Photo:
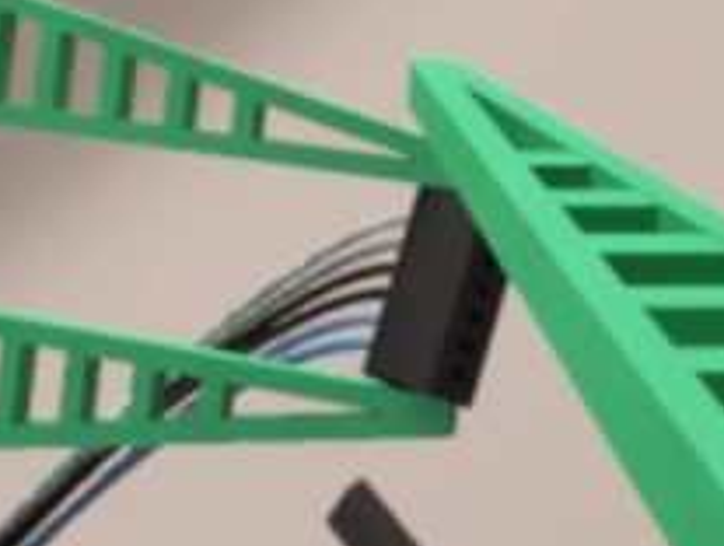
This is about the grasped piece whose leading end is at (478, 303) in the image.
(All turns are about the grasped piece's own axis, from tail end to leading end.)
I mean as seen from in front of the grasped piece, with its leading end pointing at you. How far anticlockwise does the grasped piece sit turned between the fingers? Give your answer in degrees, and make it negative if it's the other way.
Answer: -13

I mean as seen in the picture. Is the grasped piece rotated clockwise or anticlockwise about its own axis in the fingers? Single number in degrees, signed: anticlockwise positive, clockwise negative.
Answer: -13
